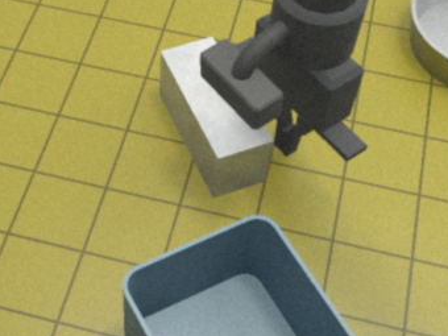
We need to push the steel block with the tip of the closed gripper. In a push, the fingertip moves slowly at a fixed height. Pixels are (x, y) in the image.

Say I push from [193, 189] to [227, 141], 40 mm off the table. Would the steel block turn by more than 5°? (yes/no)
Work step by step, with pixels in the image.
In the image, it goes mostly up.
The center of mass is at [212, 116]. Projected to the push's height, it's at [213, 105].
The push's line passes right of the center of mass.
Pushing up, right of the center of mass, turns it counterclockwise.
Answer: yes
